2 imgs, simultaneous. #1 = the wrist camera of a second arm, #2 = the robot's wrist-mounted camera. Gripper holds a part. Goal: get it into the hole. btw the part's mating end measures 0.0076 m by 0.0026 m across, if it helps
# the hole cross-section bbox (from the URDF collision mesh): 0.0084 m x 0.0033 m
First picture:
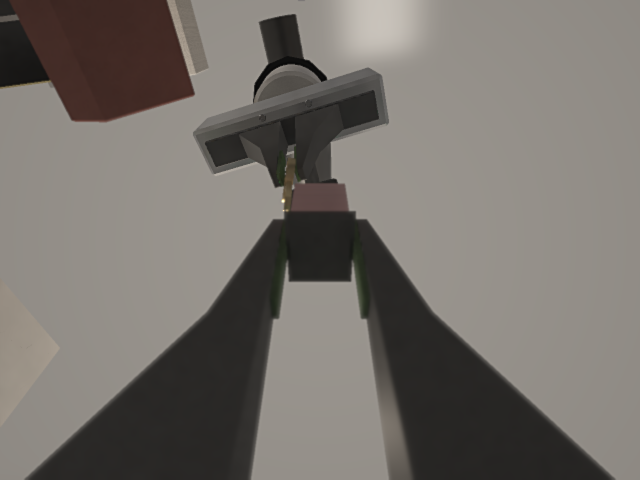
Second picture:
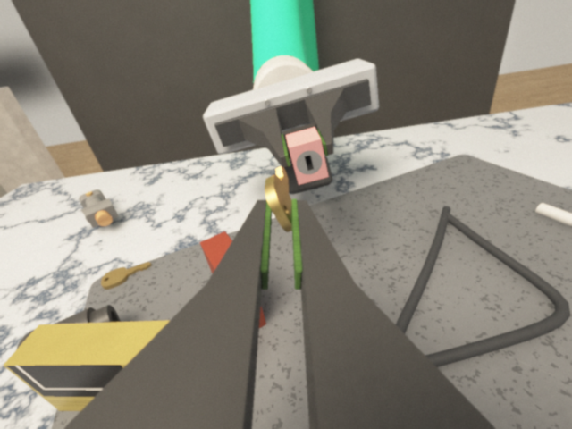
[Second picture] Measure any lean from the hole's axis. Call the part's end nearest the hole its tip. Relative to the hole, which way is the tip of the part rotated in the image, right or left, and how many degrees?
Right, 3.3 degrees
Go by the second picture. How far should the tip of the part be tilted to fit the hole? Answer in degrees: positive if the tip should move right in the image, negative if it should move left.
-3.3°
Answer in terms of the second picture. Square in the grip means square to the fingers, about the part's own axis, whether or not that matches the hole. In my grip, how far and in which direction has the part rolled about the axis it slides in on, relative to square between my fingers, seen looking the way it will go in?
26.6° counterclockwise
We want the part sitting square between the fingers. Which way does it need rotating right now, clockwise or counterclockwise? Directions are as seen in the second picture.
It needs rotating clockwise, by 26.6°.
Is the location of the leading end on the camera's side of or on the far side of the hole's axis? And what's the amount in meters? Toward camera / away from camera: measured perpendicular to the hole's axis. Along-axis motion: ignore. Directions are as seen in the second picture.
0.008 m to the camera's side
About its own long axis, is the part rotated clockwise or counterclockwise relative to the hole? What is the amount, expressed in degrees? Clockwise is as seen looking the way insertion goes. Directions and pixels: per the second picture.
11.2° counterclockwise
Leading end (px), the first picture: (287, 208)
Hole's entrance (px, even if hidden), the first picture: (319, 211)
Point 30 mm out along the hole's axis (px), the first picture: (319, 177)
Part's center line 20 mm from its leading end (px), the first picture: (288, 187)
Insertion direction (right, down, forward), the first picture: [0.00, 0.56, -0.83]
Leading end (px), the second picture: (281, 170)
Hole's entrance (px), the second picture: (309, 162)
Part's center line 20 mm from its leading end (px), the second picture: (281, 191)
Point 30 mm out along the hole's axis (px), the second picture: (318, 190)
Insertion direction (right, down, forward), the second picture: [-0.07, -0.55, 0.83]
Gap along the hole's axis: 0.018 m
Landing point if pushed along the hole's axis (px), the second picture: (279, 155)
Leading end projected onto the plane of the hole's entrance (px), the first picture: (282, 232)
